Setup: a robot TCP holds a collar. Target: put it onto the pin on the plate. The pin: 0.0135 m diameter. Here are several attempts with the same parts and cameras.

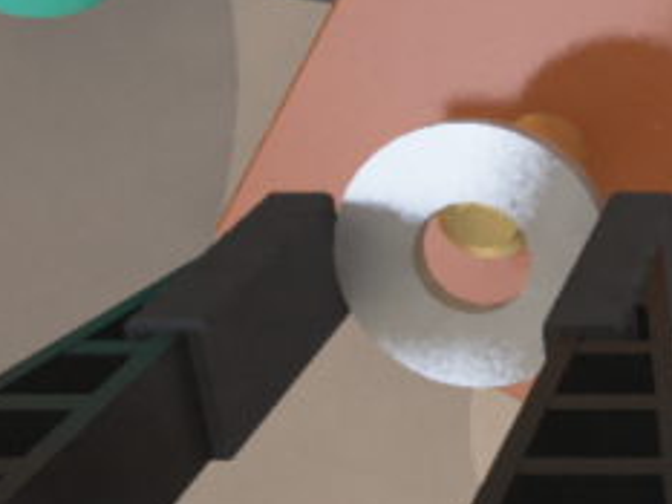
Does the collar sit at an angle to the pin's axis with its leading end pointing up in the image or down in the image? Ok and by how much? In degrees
Down, 1°
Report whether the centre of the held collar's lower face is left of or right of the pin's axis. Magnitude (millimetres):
Right, 0.5 mm
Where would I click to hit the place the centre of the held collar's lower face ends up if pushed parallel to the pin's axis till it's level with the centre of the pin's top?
x=488, y=242

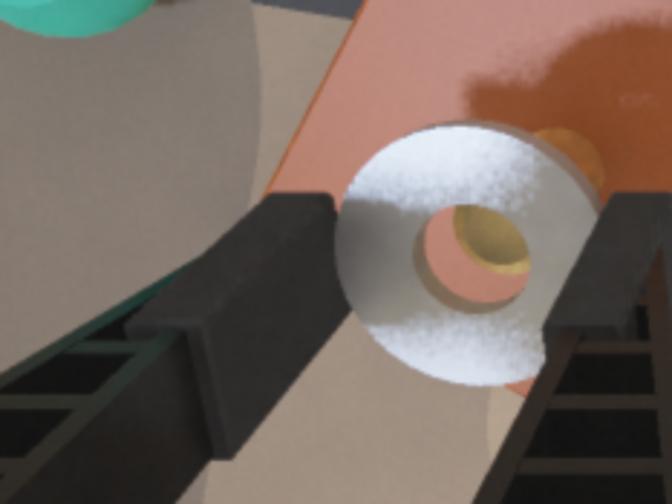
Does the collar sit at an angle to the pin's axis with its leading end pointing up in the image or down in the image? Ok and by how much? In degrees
Up, 1°
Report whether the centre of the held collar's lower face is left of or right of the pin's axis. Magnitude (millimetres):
0.0 mm
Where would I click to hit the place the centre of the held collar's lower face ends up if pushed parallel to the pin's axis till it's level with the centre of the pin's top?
x=500, y=230

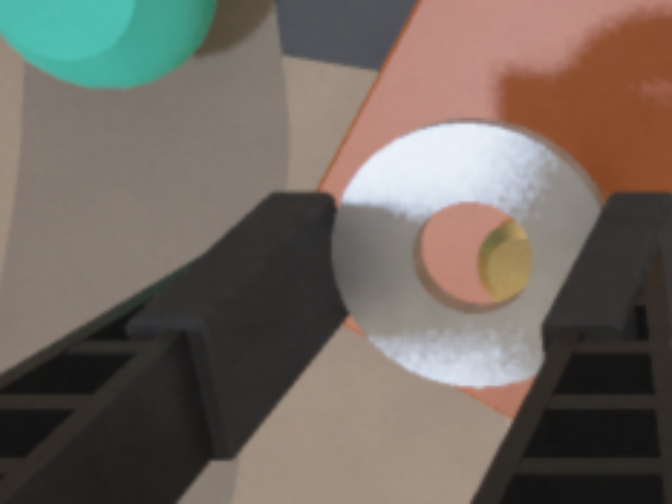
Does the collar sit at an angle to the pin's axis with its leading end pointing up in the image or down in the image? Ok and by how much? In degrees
0°
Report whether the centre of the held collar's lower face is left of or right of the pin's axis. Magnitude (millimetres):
Left, 0.3 mm
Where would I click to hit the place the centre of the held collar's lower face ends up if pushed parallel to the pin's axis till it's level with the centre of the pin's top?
x=515, y=217

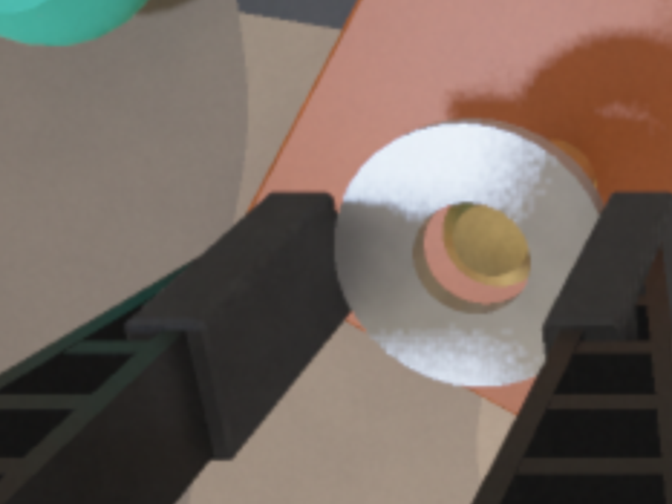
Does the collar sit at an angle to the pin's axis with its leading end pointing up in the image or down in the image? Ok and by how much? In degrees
0°
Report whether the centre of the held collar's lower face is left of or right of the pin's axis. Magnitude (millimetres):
0.0 mm
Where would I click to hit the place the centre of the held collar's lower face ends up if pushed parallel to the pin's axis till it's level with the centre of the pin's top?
x=490, y=240

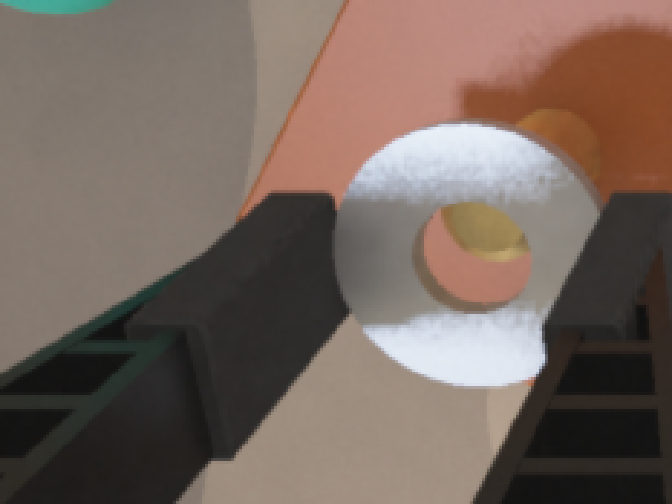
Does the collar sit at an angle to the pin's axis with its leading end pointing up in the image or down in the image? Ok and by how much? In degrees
Down, 2°
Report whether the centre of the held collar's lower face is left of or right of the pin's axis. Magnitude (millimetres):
Right, 0.1 mm
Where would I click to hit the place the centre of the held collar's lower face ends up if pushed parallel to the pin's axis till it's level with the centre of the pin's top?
x=491, y=239
